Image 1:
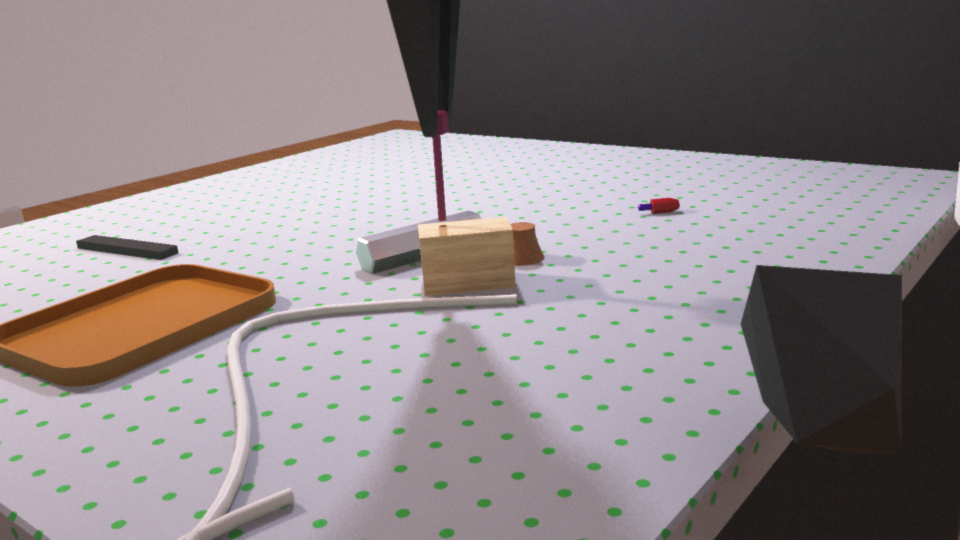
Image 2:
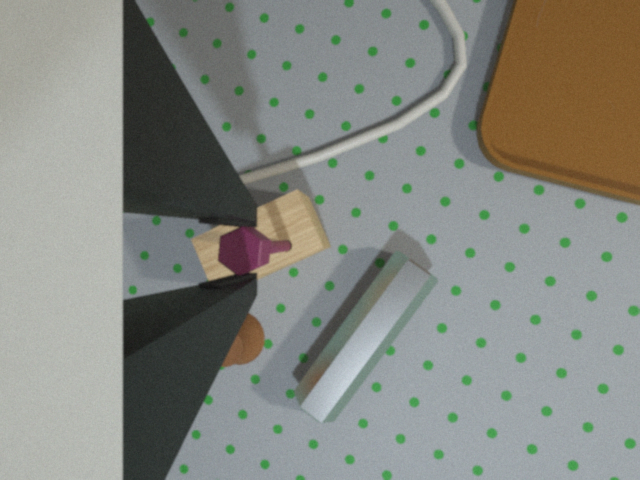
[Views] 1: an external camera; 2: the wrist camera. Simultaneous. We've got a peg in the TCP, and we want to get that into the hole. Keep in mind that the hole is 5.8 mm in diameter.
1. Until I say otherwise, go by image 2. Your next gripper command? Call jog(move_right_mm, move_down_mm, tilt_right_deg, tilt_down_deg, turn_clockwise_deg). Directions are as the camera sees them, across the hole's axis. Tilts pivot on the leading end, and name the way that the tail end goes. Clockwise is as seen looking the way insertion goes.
jog(-0.2, 0.0, 1, -1, 0)
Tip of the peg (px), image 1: (442, 220)
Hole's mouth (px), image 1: (443, 225)
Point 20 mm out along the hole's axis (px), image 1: (440, 195)
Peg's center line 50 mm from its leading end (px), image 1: (436, 142)
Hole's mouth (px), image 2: (286, 245)
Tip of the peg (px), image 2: (285, 245)
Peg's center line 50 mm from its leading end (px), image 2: (255, 249)
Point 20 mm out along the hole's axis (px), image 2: (277, 246)
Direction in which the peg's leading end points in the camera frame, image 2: [0.13, -0.01, 0.99]
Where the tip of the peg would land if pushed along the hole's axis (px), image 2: (286, 245)
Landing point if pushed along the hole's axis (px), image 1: (442, 225)
